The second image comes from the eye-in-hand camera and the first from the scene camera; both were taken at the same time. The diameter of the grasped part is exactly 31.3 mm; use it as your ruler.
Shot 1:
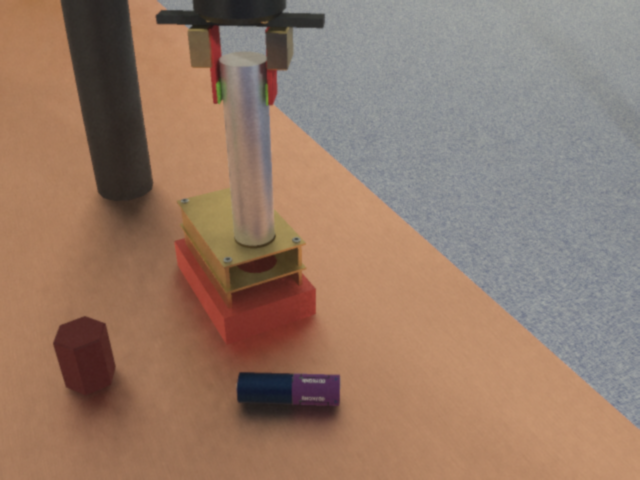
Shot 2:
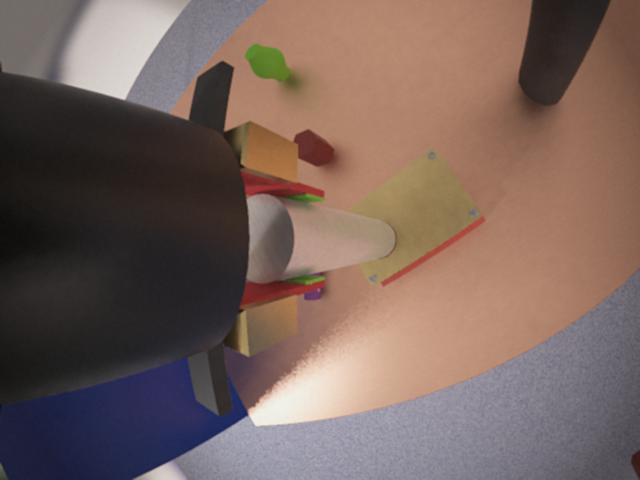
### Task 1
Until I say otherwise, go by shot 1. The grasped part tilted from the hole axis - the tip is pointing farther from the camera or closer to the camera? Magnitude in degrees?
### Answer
closer, 0.1°
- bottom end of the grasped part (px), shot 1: [254, 234]
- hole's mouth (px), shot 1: [254, 236]
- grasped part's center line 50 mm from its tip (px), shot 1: [250, 176]
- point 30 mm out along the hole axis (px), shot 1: [252, 203]
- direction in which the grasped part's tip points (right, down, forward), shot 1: [0.00, 0.84, 0.55]
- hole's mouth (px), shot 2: [377, 239]
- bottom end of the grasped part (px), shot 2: [377, 239]
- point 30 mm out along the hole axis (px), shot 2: [365, 239]
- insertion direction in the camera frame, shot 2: [0.47, 0.00, 0.88]
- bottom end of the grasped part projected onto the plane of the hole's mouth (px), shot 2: [377, 239]
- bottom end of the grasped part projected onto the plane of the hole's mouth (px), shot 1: [254, 236]
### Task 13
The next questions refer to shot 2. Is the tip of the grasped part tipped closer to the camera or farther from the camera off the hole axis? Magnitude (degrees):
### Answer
farther, 0.1°
